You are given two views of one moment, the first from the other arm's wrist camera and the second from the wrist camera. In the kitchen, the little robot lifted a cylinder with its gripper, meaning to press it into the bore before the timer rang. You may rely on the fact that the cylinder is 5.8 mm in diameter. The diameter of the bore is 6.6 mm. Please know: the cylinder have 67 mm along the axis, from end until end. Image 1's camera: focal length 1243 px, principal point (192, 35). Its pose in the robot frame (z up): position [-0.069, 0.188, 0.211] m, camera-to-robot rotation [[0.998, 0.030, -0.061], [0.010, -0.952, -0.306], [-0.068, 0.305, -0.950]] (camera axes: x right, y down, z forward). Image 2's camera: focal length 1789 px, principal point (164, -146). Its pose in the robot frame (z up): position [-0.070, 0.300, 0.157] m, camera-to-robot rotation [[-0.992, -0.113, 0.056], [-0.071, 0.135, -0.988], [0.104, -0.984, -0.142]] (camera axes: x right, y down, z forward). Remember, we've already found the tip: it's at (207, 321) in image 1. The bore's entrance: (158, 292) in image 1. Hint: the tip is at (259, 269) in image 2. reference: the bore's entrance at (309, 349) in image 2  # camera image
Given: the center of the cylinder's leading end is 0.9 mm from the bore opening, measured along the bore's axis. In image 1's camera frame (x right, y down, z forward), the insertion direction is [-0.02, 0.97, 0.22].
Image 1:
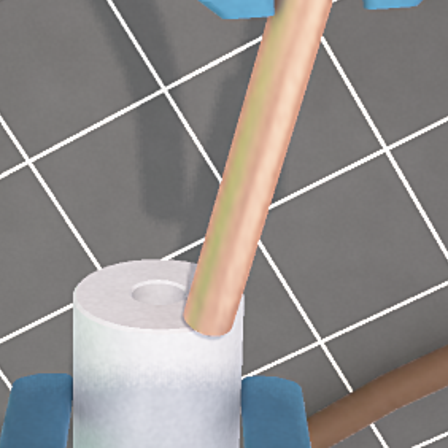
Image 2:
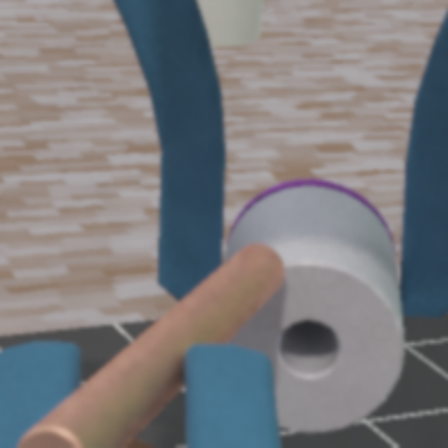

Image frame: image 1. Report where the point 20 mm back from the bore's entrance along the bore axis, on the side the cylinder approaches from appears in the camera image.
(161, 135)

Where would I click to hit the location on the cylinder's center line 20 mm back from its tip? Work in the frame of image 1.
(250, 175)

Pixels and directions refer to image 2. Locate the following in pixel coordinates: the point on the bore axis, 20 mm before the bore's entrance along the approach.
(307, 446)

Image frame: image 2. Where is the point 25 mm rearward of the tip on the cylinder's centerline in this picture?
(199, 326)

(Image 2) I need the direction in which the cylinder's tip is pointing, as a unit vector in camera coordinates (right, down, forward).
[0.28, 0.01, 0.96]

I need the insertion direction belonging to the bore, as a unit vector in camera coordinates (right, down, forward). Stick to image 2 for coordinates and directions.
[0.09, -0.22, 0.97]

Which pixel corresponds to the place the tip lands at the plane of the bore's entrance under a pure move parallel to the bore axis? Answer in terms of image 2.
(259, 265)

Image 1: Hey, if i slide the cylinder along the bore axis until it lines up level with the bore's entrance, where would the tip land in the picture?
(207, 328)

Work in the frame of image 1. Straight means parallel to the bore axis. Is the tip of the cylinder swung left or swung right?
It's swung left.

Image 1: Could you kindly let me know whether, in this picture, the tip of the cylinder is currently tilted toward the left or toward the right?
The tip is tilted toward the left.

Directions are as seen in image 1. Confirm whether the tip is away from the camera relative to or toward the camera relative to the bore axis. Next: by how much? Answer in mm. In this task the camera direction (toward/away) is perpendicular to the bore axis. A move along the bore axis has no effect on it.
9.5 mm toward

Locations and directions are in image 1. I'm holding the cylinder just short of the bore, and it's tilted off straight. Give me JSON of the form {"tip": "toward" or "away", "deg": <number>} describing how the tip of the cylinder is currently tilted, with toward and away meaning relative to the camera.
{"tip": "away", "deg": 12}

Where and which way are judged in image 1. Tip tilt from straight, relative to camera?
12° away from the camera.

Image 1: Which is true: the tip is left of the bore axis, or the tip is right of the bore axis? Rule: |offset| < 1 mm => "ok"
right

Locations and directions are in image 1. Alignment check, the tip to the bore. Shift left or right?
left

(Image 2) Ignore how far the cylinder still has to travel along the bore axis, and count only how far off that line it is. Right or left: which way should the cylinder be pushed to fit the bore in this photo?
It should be pushed to the right.

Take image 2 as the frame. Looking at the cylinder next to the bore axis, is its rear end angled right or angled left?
left

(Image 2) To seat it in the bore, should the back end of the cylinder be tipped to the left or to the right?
right
